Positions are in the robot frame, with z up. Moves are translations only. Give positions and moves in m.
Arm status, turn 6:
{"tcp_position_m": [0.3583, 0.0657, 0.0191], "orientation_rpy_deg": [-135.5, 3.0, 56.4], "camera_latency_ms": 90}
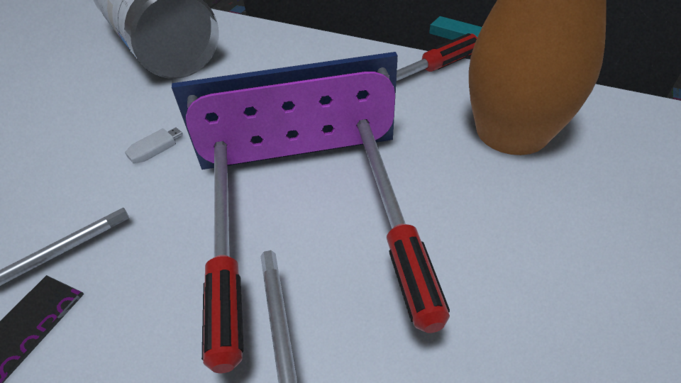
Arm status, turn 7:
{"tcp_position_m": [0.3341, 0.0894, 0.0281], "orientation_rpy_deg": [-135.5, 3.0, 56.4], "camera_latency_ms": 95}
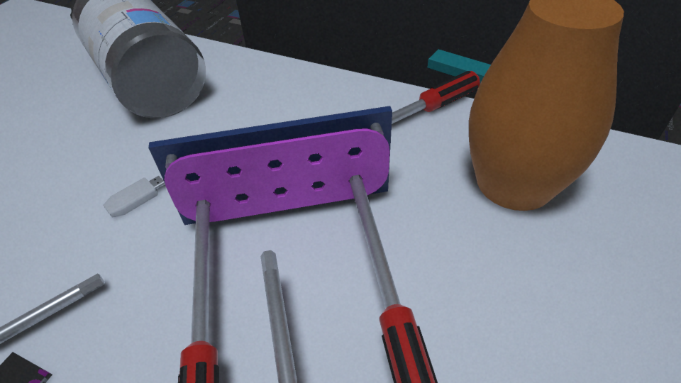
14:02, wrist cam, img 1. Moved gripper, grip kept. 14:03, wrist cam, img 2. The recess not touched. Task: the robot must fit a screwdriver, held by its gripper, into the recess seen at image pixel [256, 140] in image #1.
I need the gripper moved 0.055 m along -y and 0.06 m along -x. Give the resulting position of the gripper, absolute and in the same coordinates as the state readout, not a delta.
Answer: [0.2741, 0.0344, 0.0281]

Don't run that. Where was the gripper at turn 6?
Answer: [0.3583, 0.0657, 0.0191]
